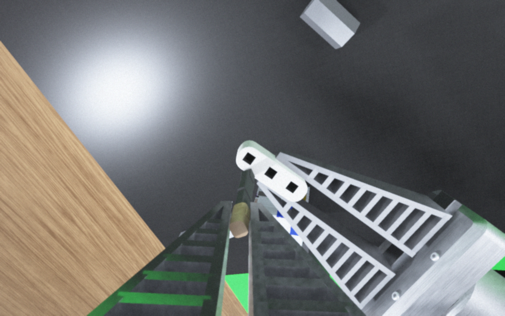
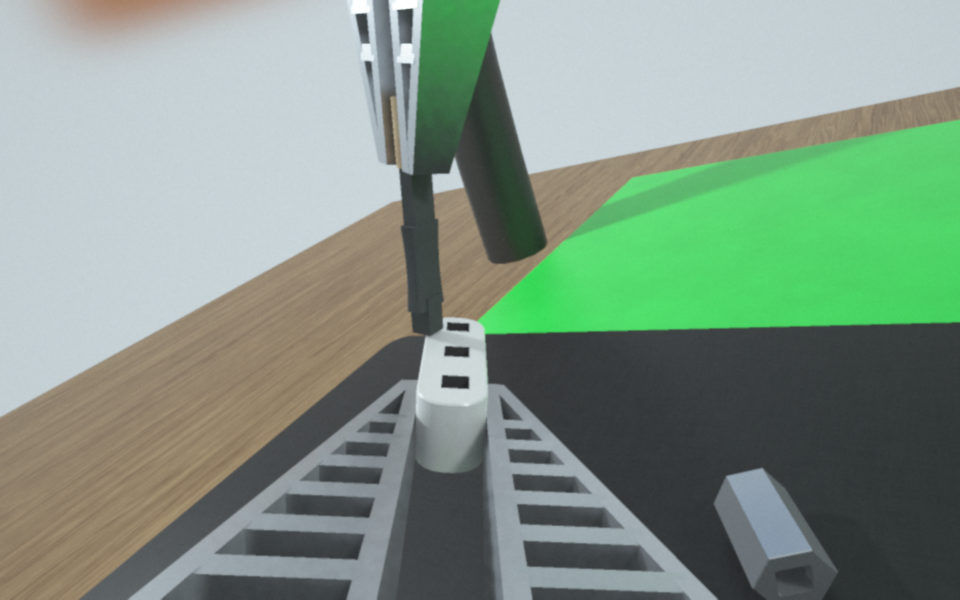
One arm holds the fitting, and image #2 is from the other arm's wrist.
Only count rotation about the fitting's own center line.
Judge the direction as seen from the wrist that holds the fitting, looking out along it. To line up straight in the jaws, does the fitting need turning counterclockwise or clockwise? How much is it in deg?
27.0 deg clockwise

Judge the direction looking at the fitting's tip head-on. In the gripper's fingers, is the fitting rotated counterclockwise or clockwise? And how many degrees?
27.0 deg clockwise

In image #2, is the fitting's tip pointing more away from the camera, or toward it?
Away

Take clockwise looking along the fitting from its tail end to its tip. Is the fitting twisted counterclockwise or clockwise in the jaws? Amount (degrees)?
27.0 deg counterclockwise

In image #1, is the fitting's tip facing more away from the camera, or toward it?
Away
